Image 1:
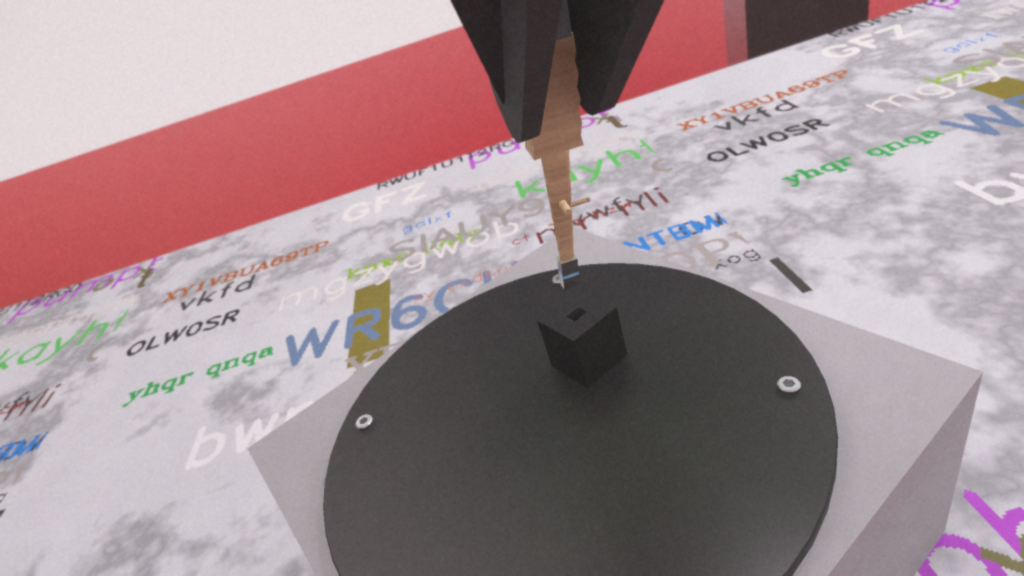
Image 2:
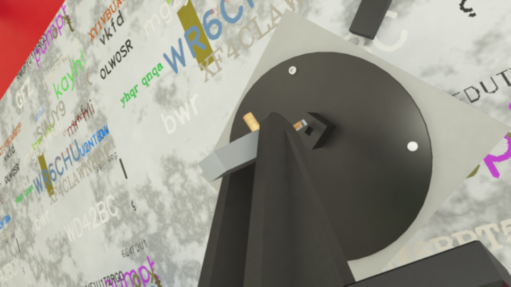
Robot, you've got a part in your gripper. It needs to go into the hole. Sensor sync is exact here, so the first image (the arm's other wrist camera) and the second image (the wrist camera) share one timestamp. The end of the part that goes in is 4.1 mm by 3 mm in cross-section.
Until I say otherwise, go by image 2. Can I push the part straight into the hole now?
Not yet. Tilt the part's tail end 7 degrees toward the top of the picture and 9 degrees further from the camera, pivoting on its tip. Roll it 23 degrees anticlockwise, as seen from its tail end. Shift the part 4 mm toward the bottom of the picture and 1 mm nearer to the camera. Then guide it straight in.
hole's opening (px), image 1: (576, 313)
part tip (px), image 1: (570, 283)
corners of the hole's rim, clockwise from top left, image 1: (565, 316), (578, 306), (587, 311), (574, 321)
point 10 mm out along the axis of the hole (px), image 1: (567, 281)
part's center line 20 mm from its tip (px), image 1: (562, 219)
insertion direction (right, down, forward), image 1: [0.27, 0.79, 0.56]
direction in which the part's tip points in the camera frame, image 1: [0.15, 0.71, 0.69]
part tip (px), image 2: (302, 124)
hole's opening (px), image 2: (308, 130)
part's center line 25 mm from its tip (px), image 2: (287, 131)
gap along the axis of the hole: 7 mm
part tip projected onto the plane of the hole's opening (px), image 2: (307, 124)
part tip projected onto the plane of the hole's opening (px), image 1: (575, 304)
